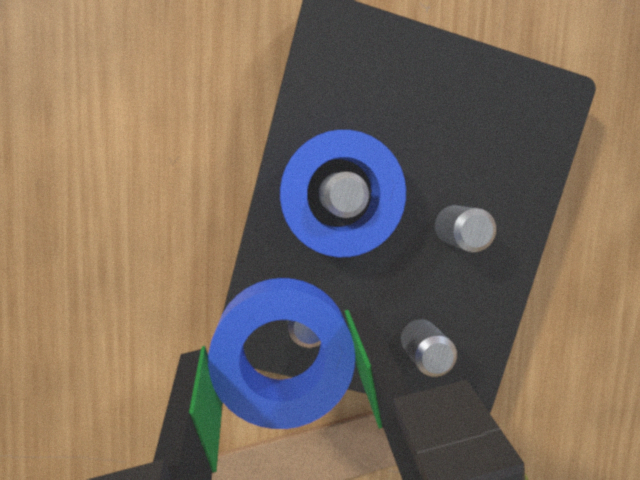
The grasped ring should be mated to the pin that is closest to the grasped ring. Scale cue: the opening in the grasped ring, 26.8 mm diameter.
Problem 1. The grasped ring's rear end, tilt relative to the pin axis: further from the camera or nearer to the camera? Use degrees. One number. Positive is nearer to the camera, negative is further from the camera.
-1
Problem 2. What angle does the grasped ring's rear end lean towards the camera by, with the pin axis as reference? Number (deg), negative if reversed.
-1
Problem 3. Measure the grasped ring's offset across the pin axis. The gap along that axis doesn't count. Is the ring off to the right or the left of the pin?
It's off to the left.
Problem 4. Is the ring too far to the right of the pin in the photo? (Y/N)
N
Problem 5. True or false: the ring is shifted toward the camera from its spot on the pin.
False
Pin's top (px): (310, 328)
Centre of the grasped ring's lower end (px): (282, 342)
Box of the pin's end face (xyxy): [293, 312, 326, 343]
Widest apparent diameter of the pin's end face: 33 px
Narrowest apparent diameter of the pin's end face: 32 px
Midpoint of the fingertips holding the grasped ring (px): (283, 354)
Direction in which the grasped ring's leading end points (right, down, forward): [-0.09, -0.14, 0.99]
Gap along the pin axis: 3.2 mm
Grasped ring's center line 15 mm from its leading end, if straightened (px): (282, 359)
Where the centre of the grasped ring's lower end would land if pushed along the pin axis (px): (282, 339)
